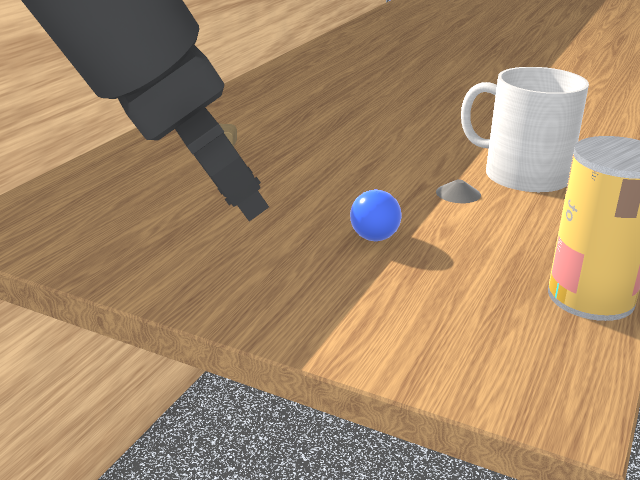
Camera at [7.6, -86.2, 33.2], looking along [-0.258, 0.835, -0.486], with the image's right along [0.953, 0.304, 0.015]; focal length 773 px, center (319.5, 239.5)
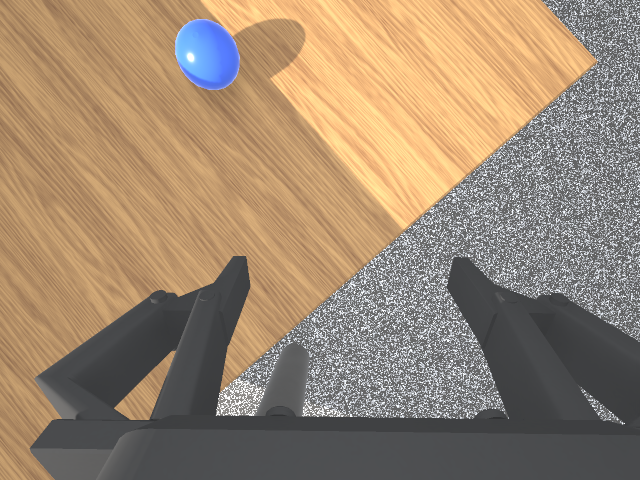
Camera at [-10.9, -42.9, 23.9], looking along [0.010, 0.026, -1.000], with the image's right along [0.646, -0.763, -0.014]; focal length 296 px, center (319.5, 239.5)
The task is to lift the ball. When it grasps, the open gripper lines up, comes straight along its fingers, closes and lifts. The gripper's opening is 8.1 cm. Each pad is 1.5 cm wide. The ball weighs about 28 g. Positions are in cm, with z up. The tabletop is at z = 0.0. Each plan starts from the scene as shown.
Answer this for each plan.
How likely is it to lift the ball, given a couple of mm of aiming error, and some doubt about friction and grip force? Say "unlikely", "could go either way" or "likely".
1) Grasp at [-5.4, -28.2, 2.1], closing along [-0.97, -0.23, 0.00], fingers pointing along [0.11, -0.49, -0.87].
likely
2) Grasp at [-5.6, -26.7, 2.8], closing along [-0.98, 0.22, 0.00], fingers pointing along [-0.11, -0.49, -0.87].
could go either way
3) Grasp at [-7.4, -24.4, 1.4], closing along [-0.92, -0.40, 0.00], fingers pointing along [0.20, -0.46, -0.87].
unlikely
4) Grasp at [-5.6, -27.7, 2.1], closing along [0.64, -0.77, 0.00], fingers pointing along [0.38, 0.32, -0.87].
likely
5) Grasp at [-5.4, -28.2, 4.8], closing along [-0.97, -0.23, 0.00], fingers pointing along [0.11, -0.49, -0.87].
unlikely
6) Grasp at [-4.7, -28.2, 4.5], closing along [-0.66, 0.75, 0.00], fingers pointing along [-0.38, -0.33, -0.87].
unlikely
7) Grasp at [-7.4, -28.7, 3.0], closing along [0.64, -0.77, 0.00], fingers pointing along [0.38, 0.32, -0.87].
unlikely
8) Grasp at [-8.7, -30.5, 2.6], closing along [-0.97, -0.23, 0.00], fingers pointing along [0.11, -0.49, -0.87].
unlikely
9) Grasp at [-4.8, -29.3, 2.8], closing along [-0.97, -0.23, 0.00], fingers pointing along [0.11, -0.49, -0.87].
unlikely
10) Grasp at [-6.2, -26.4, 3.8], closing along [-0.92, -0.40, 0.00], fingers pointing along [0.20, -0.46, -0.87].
unlikely
